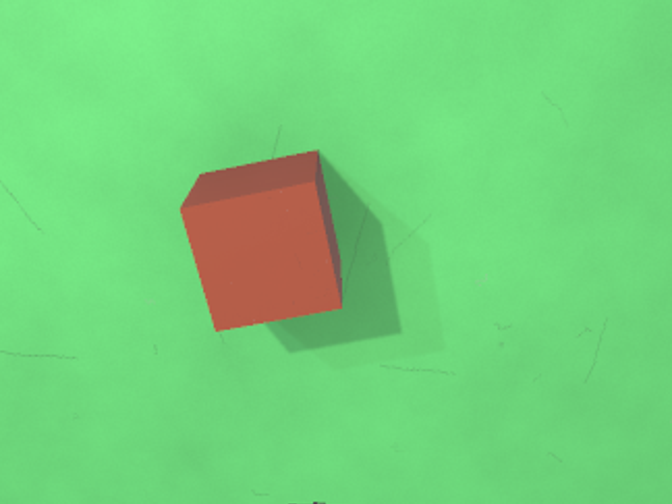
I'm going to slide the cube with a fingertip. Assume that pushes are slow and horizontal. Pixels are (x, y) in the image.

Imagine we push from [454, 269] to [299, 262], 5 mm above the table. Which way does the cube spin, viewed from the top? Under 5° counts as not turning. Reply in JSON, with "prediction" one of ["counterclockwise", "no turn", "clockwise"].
{"prediction": "clockwise"}
